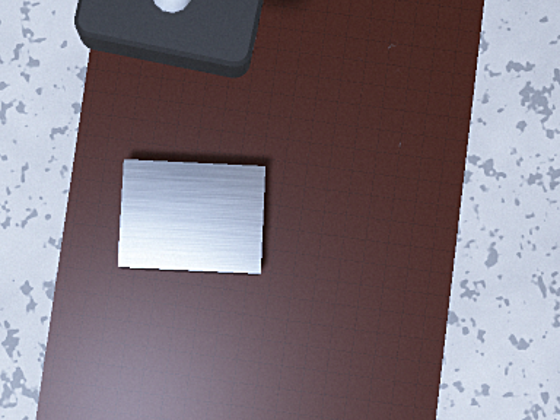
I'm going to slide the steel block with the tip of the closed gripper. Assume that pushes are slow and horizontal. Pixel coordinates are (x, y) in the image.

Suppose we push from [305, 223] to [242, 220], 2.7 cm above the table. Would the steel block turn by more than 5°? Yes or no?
No
